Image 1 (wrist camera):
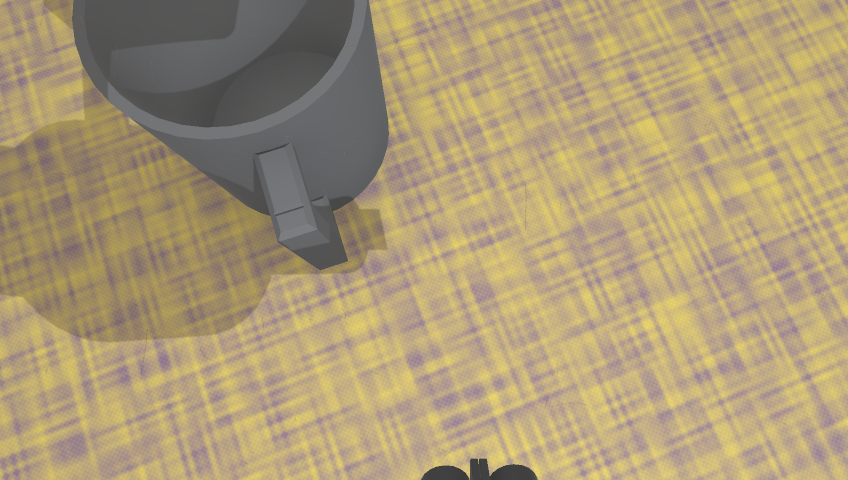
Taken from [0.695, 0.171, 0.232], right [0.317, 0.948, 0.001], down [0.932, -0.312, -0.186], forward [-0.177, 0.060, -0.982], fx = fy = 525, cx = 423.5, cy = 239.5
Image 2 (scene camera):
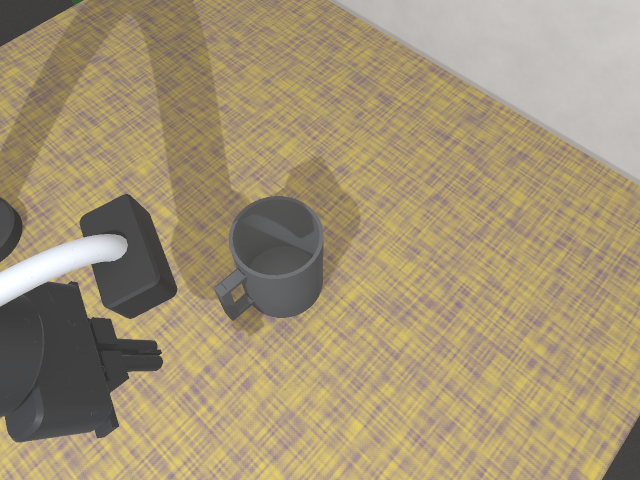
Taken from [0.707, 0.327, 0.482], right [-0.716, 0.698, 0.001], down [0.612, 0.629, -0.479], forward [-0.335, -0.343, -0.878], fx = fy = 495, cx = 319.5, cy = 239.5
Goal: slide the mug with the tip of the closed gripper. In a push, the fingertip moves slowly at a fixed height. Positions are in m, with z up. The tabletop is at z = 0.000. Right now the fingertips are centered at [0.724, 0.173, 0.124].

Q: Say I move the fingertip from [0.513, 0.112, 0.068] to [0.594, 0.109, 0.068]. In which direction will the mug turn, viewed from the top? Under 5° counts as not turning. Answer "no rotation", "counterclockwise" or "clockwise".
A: counterclockwise
